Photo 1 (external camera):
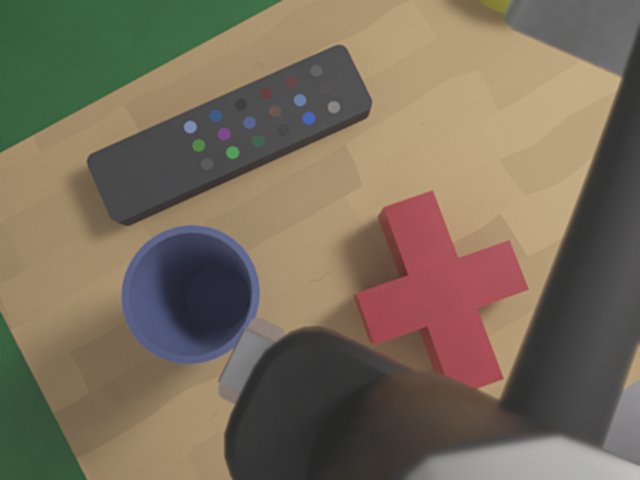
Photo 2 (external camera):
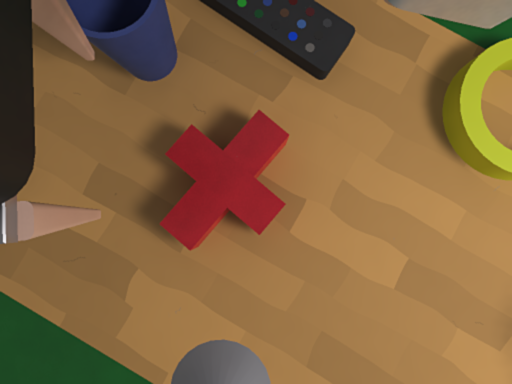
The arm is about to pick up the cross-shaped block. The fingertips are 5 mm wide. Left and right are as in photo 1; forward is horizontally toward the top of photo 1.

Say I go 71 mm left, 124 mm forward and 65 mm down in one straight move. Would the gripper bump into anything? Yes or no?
Yes
